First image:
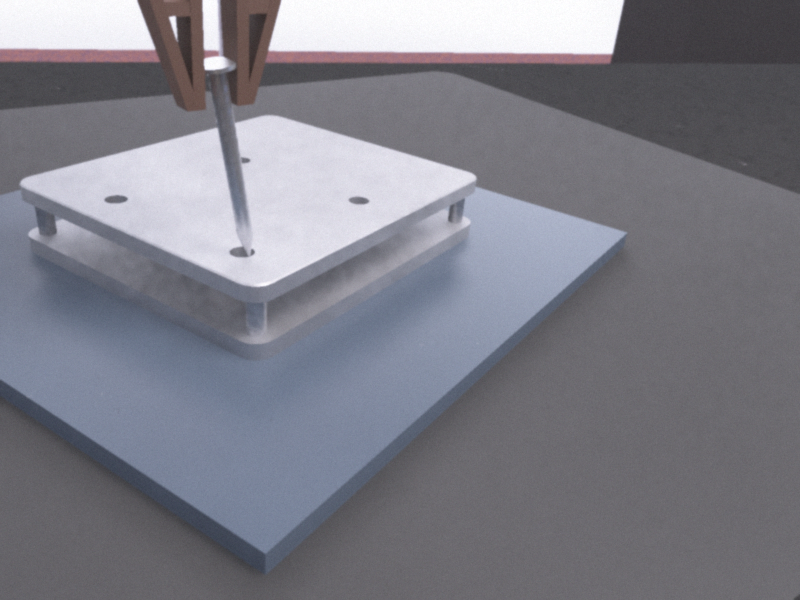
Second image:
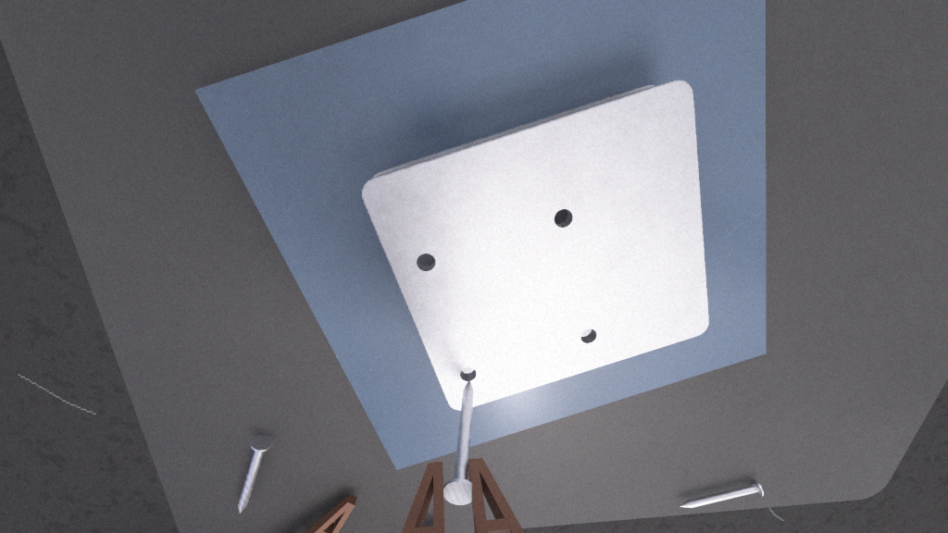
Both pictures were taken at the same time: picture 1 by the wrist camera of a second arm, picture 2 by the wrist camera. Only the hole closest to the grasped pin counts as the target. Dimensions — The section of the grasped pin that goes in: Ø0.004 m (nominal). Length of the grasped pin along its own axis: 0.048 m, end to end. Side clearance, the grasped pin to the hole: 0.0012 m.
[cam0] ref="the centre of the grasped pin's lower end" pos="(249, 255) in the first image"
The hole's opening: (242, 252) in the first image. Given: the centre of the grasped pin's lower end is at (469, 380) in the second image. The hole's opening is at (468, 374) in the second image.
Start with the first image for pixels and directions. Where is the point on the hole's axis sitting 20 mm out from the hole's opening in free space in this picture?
(240, 176)
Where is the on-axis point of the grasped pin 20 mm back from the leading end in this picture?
(236, 182)
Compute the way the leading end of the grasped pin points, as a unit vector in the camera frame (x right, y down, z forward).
[0.04, 0.82, 0.57]
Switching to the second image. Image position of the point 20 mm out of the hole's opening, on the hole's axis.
(473, 411)
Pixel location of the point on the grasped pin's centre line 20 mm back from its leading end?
(465, 418)
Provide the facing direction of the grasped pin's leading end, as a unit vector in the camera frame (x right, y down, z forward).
[0.05, -0.35, 0.93]
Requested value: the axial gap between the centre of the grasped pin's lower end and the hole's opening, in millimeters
0.2
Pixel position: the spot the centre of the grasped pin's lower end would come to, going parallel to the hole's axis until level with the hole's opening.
(469, 380)
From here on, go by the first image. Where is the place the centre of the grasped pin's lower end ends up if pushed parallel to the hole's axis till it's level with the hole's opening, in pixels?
(249, 256)
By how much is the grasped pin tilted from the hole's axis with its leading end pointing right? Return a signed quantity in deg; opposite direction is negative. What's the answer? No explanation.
+7.6
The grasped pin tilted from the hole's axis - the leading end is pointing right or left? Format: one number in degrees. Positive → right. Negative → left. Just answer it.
+7.6
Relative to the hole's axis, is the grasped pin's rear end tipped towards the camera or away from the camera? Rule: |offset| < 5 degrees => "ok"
ok
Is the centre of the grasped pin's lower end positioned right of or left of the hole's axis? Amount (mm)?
1.7 mm right
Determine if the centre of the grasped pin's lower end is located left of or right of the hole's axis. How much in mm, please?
1.7 mm right
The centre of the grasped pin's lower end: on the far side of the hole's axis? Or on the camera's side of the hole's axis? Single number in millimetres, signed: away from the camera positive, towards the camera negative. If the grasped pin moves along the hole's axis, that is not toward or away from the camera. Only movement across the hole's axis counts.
-2.4
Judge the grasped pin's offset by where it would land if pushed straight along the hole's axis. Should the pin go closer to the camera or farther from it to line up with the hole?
Farther
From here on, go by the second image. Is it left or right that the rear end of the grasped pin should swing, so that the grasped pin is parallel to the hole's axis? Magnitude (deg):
8.4 degrees right
